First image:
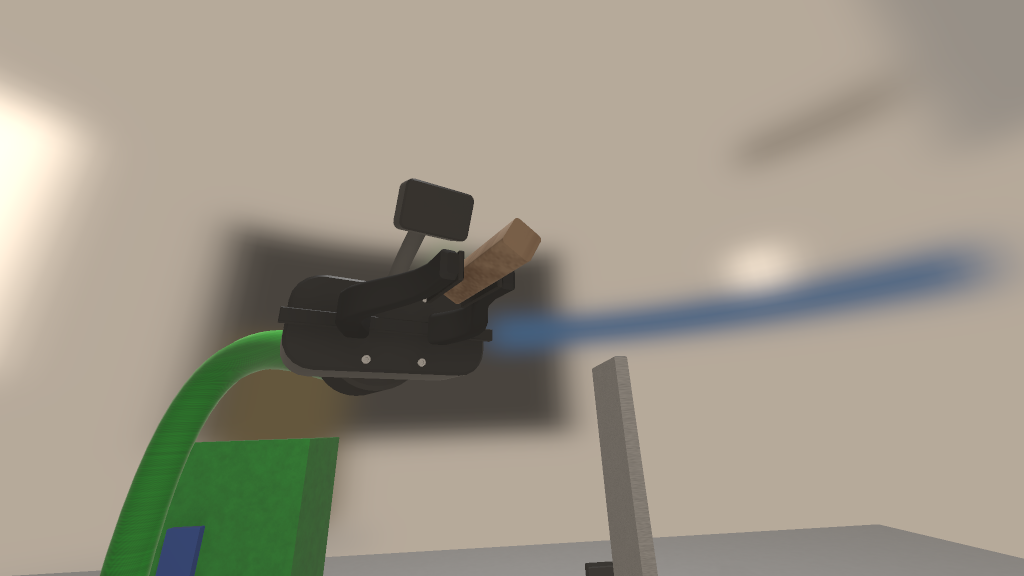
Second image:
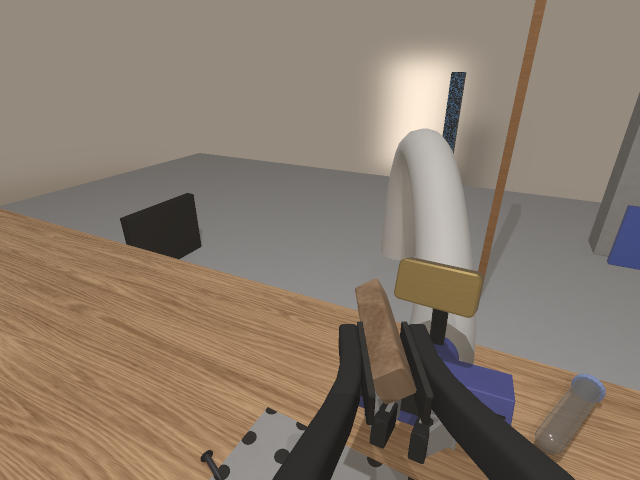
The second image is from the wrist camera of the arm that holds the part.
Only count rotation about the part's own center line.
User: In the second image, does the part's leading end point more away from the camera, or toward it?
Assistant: away
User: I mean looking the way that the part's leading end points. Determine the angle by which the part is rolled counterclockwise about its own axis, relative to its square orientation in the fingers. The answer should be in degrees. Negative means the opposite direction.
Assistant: +30
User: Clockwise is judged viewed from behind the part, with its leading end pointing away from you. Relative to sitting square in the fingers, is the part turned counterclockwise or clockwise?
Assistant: counterclockwise
